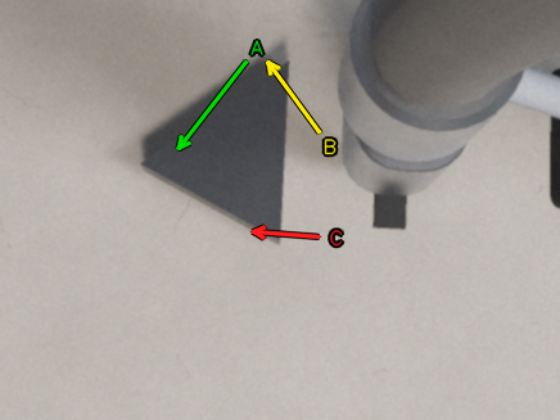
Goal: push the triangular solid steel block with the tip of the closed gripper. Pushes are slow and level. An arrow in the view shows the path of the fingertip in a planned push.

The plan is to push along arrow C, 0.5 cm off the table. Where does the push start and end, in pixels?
From [318, 236] to [253, 231]

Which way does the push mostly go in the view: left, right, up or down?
left

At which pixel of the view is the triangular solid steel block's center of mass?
[237, 158]

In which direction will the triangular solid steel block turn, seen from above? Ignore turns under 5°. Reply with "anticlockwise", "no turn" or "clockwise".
clockwise
